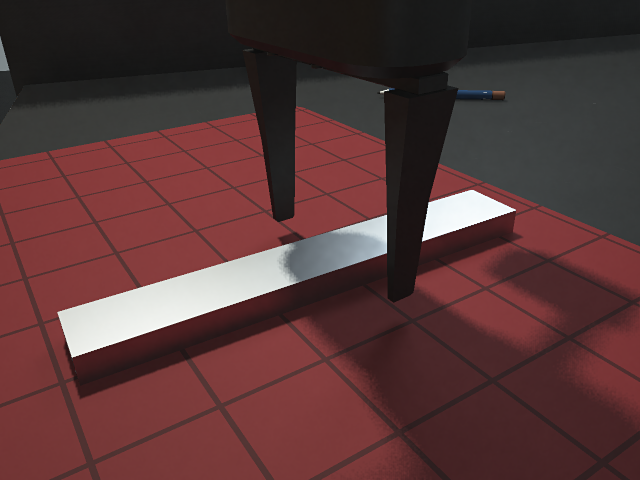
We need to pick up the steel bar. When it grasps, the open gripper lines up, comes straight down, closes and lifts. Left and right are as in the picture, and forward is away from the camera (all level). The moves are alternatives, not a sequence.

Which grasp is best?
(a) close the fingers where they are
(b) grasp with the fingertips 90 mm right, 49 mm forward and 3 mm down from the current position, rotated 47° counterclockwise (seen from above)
(a)
